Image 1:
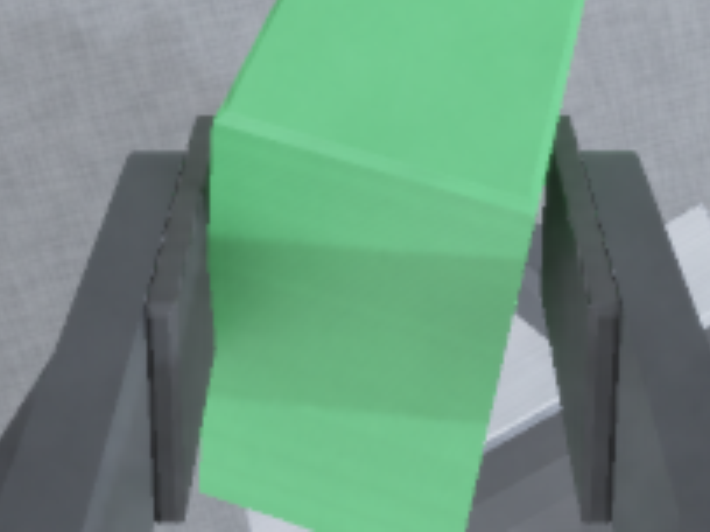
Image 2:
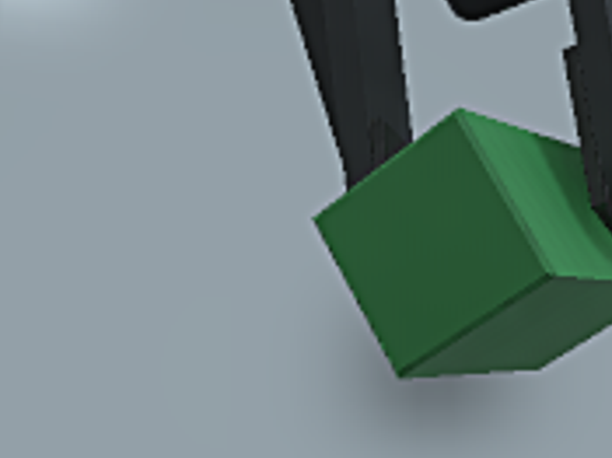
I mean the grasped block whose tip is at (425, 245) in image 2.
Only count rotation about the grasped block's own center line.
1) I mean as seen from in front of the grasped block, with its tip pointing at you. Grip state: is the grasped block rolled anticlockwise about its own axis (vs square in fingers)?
yes
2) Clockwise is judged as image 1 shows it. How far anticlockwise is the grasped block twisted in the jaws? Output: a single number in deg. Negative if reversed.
-16
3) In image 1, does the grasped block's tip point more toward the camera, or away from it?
away
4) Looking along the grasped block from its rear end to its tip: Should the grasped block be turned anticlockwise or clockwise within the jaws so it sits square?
anticlockwise
